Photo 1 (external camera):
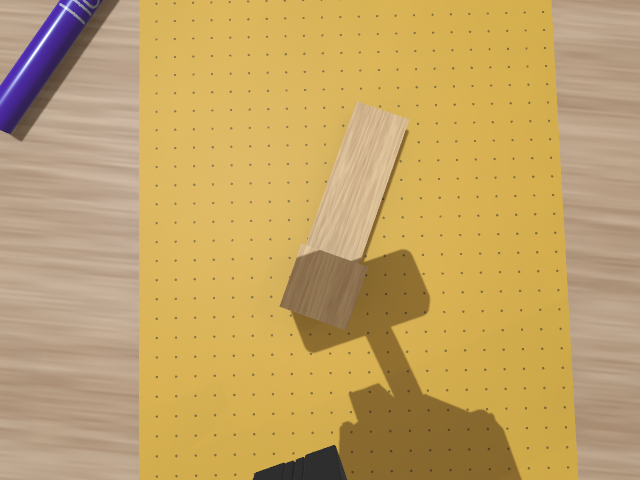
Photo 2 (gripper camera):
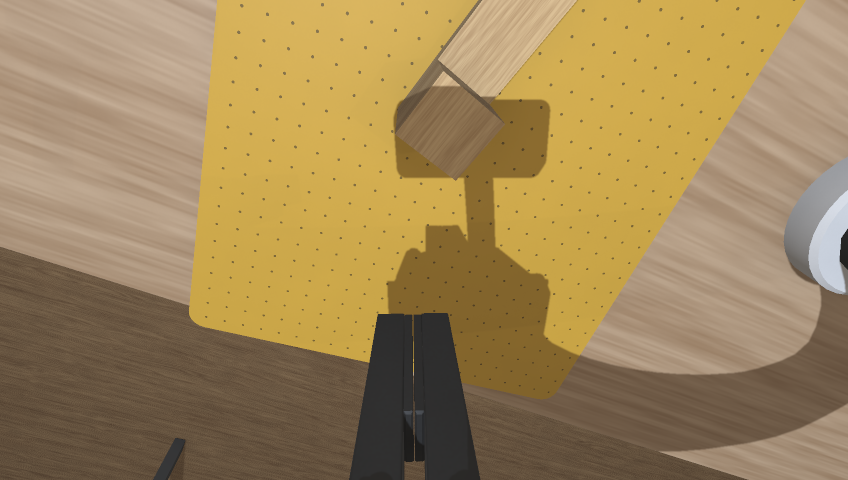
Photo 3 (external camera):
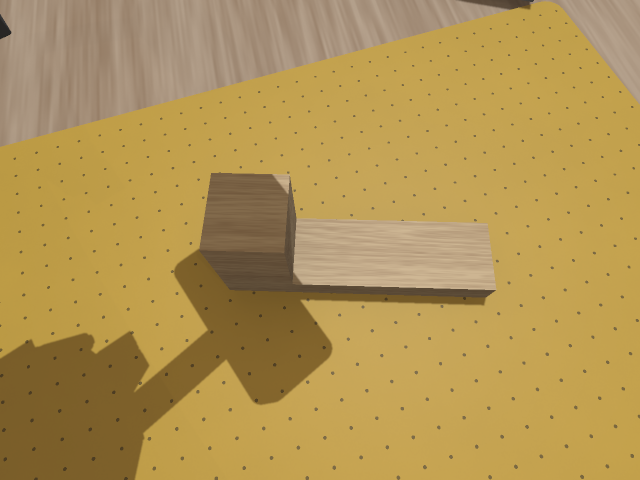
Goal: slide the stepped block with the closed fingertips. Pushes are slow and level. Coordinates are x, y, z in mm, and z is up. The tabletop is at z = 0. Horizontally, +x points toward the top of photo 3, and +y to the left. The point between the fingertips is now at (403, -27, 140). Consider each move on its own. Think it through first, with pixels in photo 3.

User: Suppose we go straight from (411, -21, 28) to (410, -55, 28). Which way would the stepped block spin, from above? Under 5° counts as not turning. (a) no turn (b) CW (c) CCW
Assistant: Center of mass: (316, 246)
Path: (158, 234) to (238, 236)
The line of the push goes through the center of mass.
That leaves almost no lever to turn it.
Answer: a

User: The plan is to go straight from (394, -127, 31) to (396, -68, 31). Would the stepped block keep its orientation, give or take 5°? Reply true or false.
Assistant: Center of mass: (316, 246)
Path: (411, 269) to (266, 265)
Looking along the push, its line passes 14 mm left of the center of mass.
Pushing on the left turns it clockwise.
Answer: false

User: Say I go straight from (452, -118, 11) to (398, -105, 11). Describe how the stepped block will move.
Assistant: Center of mass: (316, 246)
Path: (376, 172) to (353, 276)
Looking along the push, its line passes 19 mm left of the center of mass.
Pushing on the left turns it clockwise.
Answer: It slides, and turns clockwise by about 40° (seen from above).

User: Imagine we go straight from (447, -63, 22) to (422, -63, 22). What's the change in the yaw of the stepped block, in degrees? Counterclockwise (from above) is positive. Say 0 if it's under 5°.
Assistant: Center of mass: (316, 246)
Path: (262, 170) to (259, 217)
Looking along the push, its line passes 25 mm right of the center of mass.
Pushing on the right turns it counterclockwise.
Answer: 13

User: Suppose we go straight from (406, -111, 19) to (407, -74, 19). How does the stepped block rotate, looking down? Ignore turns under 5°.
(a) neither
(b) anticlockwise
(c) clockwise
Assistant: Center of mass: (316, 246)
Path: (367, 253) to (283, 251)
Looking along the push, its line passes 3 mm left of the center of mass.
That leaves almost no lever to turn it.
Answer: a
